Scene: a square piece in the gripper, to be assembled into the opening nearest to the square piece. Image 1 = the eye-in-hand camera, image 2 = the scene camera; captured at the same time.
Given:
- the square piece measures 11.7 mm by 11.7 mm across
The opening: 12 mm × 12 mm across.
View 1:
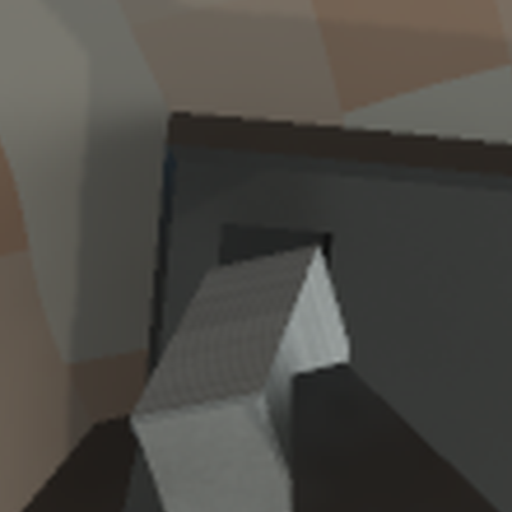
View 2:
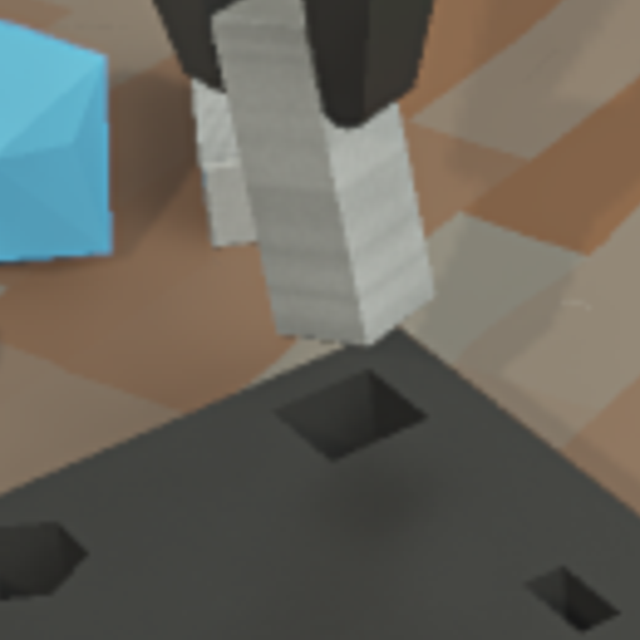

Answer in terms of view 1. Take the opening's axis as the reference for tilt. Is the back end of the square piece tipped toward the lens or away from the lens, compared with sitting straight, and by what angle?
Toward the lens, 2°
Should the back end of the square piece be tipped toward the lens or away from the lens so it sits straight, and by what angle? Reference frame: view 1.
Away from the lens, 2°
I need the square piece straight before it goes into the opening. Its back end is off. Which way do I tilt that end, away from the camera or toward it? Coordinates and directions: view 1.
Away from the camera.
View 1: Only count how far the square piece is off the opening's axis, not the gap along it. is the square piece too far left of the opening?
no
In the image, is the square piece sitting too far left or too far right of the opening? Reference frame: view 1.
Right
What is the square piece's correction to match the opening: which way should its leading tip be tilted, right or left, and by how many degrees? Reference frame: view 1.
Left, 10 degrees
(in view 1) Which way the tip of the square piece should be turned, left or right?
It should be turned to the left.
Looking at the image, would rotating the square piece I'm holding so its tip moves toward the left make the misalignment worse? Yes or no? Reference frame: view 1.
No
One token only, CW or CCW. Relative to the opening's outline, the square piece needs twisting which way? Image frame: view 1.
CW
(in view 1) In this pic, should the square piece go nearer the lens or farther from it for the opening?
Farther
